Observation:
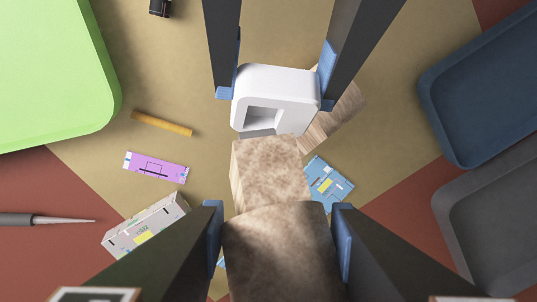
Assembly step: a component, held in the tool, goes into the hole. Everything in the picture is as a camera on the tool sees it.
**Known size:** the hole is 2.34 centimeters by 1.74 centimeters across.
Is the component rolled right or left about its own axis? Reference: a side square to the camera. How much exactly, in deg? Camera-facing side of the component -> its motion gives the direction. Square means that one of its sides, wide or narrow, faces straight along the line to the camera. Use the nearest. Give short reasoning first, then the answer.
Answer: Across its leading end, its midline runs from (237, 142) to (270, 138)
Square to the camera, that would run from (238, 143) to (270, 136)
So it's rolled about 11° right
So: 11 degrees right

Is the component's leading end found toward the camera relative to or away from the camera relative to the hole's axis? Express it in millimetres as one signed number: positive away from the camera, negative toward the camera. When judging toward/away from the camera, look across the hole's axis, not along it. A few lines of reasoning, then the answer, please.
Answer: Leading end at (254, 140), hole at (262, 119)
Gap along the axis ≈ 12.7 mm
Pushed straight in, it lands at (255, 117)
Its miss has a component of 1.9 px toward the camera
Scale that way ≈ 1.01 px/mm
Offset = 1.9 / 1.01 = 1.9 mm
So: -1.9

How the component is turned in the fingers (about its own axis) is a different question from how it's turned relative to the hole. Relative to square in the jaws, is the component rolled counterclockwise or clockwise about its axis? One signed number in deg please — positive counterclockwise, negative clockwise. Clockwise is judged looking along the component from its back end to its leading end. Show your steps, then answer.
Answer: Across its leading end, its midline runs from (237, 142) to (270, 138)
Square in the fingers, that would run from (237, 143) to (270, 136)
So it's rolled about 8° clockwise
So: -8

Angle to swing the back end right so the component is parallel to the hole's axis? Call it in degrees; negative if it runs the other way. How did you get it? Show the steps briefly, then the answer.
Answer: Leading end at (254, 140)
50 mm back along its center line: (277, 245)
If it were straight, that would be at (249, 247)
The difference has a component of 27.6 px right
At about 2.37 px/mm, that's 27.6 / 2.37 = 11.6 mm
Its back end leans asin(11.6 / 50) = 13° that way, so its leading end points left
So: -13
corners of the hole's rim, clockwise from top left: (248, 105), (284, 109), (274, 131), (242, 128)
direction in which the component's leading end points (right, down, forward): [-0.21, -0.91, 0.37]
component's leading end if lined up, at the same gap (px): (261, 142)
